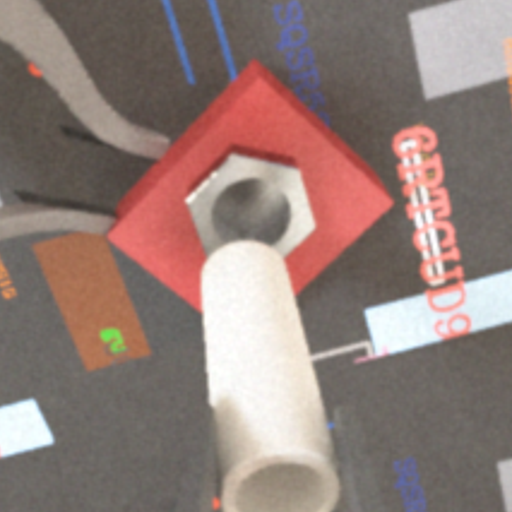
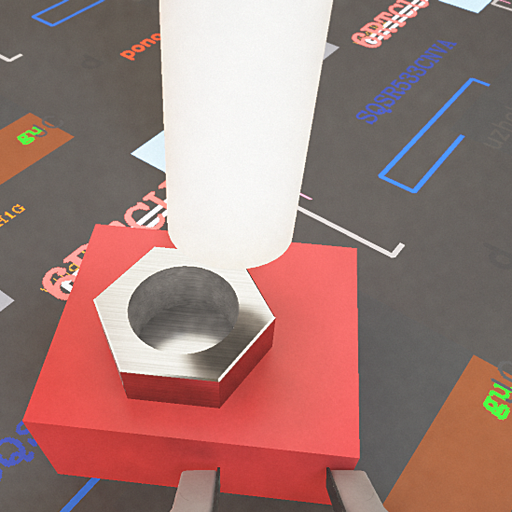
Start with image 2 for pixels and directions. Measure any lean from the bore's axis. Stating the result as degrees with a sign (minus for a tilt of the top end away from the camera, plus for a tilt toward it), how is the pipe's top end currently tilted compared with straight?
-7°

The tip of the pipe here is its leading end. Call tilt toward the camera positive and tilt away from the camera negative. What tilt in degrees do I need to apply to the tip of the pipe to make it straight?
-7°

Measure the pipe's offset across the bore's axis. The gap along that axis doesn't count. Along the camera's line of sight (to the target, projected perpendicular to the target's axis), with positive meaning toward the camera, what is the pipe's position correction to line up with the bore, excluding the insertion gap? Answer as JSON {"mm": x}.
{"mm": 3.4}

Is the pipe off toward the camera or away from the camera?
away from the camera

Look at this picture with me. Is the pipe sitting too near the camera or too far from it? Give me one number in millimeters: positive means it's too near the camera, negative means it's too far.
-3.4 mm

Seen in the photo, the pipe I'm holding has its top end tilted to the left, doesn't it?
No

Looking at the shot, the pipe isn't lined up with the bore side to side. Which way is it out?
Right

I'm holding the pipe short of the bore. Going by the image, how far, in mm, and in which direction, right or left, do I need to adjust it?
10.8 mm, left
